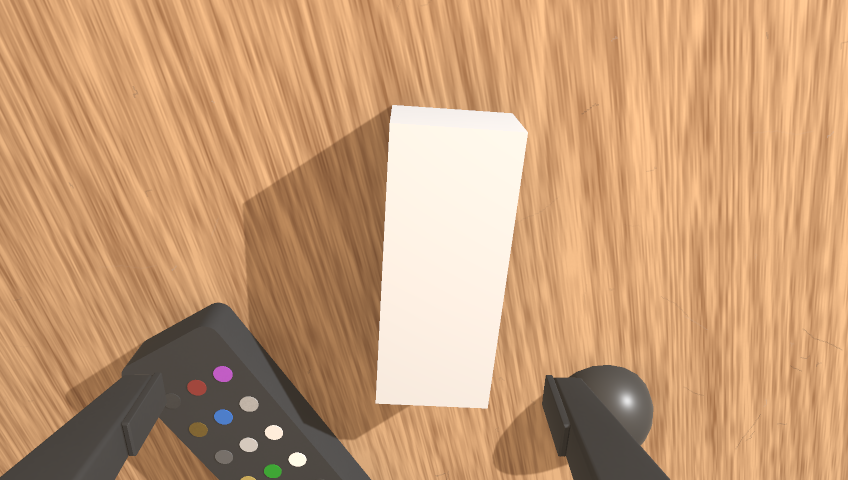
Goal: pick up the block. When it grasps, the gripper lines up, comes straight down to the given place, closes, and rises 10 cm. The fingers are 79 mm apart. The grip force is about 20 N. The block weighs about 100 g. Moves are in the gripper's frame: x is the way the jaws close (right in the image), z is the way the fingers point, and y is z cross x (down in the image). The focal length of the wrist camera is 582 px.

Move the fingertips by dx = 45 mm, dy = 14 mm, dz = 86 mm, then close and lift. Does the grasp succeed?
No.

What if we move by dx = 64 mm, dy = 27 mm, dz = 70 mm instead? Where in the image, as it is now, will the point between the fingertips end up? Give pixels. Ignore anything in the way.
(562, 323)

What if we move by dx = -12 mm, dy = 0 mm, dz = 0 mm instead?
(300, 386)

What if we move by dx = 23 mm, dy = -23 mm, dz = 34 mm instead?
(456, 226)

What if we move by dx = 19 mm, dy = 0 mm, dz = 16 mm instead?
(443, 345)
